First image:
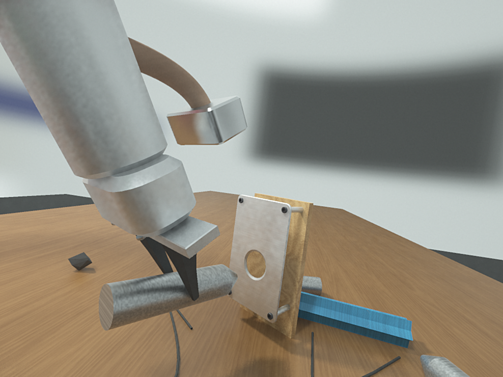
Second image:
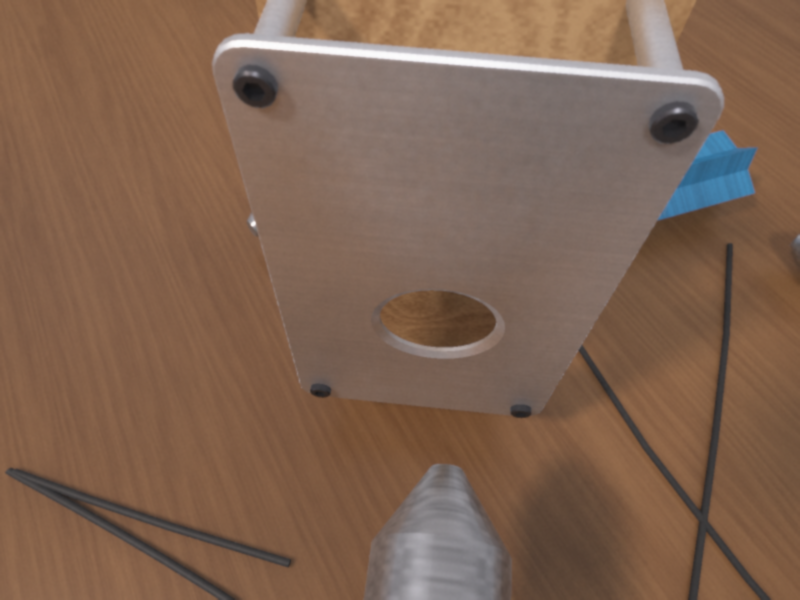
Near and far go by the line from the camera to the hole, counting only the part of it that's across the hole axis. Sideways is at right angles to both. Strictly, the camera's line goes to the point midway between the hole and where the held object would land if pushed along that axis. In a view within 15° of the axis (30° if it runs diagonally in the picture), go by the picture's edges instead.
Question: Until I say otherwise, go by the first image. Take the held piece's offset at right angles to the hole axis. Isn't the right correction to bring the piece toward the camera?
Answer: No
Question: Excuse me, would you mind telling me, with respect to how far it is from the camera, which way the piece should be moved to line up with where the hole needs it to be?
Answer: Farther from the camera
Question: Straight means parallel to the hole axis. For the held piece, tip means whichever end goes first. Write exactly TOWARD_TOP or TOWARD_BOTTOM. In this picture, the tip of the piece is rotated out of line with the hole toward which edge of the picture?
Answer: TOWARD_BOTTOM
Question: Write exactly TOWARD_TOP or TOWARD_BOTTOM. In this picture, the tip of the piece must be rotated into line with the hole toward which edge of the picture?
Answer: TOWARD_TOP
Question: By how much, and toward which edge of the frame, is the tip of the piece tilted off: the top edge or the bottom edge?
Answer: 2° toward the bottom edge
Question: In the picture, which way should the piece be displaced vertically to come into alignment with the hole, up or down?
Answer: Up
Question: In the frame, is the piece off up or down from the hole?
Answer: down
